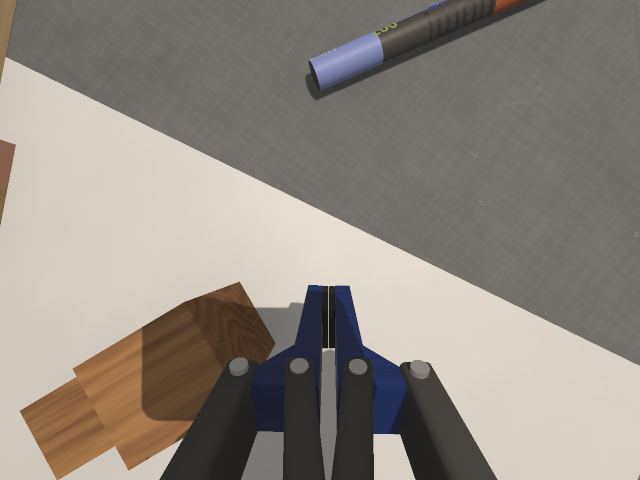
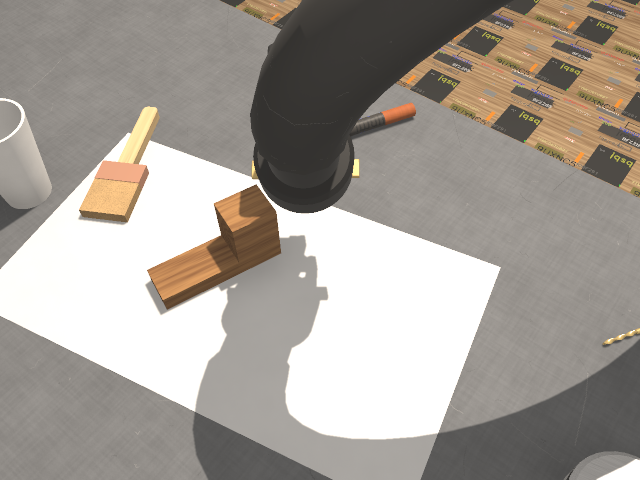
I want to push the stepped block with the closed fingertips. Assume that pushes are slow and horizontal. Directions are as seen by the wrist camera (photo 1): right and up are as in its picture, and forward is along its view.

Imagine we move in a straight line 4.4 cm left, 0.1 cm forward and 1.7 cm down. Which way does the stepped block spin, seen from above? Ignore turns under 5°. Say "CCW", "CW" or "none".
none

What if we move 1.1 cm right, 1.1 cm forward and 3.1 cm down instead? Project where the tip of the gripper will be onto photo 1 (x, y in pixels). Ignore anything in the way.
[355, 374]

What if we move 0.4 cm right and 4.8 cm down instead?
[338, 430]

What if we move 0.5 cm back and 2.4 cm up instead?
[329, 240]

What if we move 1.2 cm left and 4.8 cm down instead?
[297, 430]

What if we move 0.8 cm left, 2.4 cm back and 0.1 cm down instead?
[306, 324]

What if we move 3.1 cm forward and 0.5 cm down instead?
[326, 301]
